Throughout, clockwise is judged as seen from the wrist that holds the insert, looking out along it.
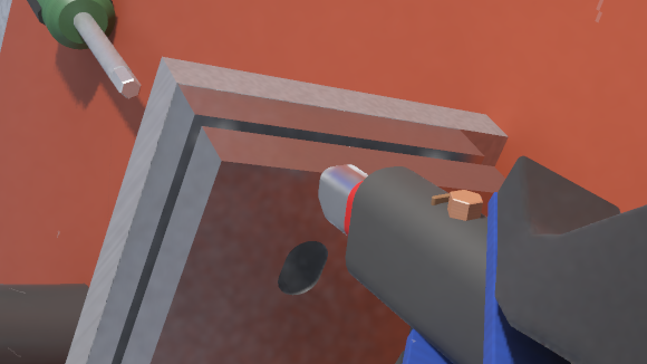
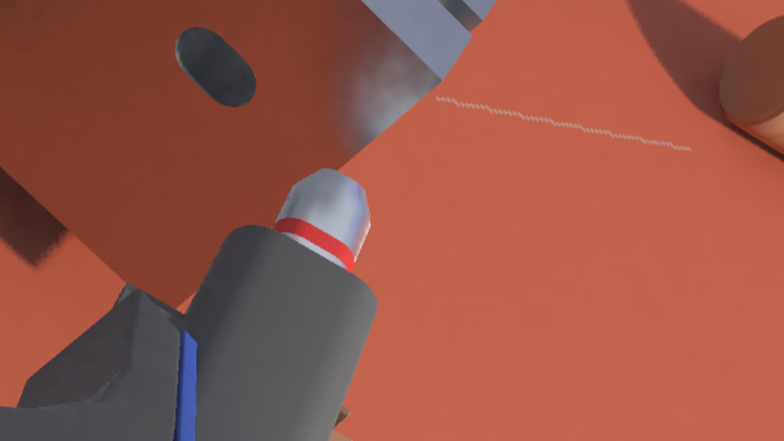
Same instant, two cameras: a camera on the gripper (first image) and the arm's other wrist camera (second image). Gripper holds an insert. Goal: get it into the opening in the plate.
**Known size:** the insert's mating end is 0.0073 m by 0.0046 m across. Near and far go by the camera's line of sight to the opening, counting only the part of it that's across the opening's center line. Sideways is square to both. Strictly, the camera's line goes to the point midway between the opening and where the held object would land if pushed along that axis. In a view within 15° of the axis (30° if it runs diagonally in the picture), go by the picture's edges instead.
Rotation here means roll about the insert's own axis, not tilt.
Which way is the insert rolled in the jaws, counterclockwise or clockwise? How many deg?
Counterclockwise, 18°
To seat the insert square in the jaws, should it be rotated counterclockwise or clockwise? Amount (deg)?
Clockwise, 18°
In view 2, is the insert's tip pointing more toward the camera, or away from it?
Away
